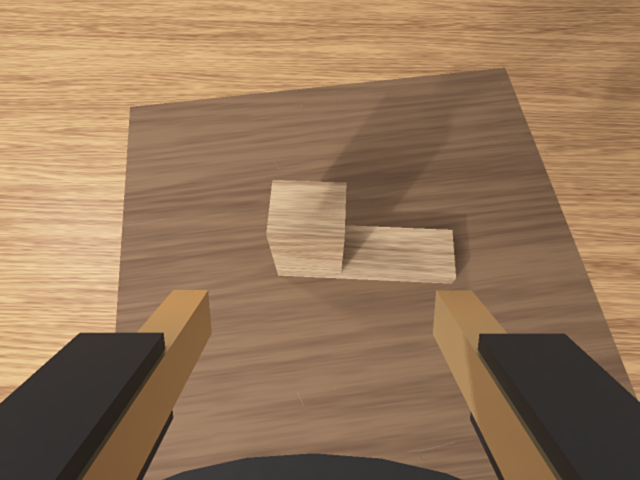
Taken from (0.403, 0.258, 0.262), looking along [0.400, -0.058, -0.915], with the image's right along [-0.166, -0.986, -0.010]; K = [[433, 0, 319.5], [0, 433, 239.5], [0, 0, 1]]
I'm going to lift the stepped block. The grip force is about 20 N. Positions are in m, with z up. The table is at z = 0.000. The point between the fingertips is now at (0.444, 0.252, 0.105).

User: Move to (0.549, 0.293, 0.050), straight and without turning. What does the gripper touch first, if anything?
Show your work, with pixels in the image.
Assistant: Path of the gripper's tip: (321, 310) to (222, 170)
Height above the table: 0.105 m to 0.050 m
After 0.088 m, a finger hits the stepped block at (326, 213).
Answer: The stepped block

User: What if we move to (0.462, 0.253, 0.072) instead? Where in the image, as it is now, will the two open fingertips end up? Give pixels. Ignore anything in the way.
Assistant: (223, 291) and (402, 291)

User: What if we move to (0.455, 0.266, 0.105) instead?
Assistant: (172, 288) and (389, 288)

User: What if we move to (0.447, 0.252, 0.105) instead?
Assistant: (210, 301) and (430, 302)

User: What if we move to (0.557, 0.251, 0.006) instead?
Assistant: (235, 186) and (355, 186)
